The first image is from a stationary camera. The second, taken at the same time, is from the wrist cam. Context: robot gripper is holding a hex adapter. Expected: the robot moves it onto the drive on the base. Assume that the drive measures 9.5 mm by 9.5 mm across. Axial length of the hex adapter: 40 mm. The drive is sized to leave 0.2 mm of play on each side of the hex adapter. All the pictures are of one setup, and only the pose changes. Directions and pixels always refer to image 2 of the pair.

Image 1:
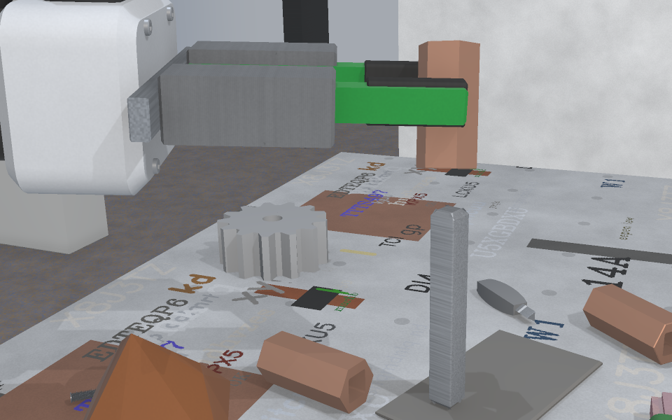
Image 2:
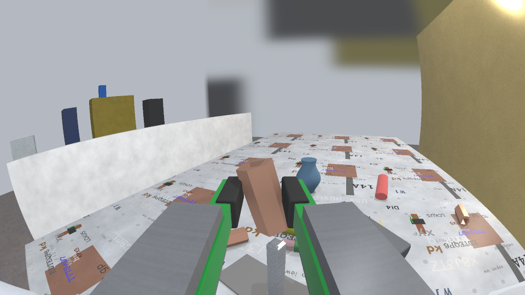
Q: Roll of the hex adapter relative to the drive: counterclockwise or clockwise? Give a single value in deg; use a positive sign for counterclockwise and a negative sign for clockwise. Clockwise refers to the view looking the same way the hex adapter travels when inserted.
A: +23
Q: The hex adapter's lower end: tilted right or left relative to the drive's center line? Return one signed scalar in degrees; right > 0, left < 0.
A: +14
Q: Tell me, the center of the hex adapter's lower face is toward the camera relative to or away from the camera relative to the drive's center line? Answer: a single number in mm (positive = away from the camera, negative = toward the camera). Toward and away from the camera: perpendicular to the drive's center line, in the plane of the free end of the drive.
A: -1.4
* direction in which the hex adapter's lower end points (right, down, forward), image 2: [0.28, 0.94, 0.17]

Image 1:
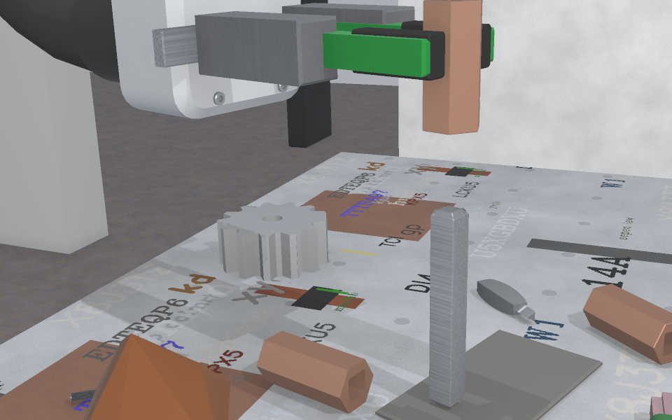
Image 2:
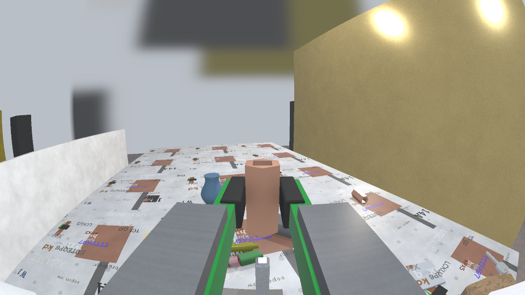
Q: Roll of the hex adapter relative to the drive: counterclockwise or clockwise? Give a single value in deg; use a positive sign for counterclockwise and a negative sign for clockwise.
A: 0
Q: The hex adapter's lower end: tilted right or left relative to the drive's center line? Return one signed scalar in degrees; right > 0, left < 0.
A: 0
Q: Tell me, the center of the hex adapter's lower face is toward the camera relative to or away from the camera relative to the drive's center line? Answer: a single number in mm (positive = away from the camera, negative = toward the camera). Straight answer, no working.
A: 0.0
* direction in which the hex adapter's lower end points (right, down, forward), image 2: [0.00, 0.98, 0.18]
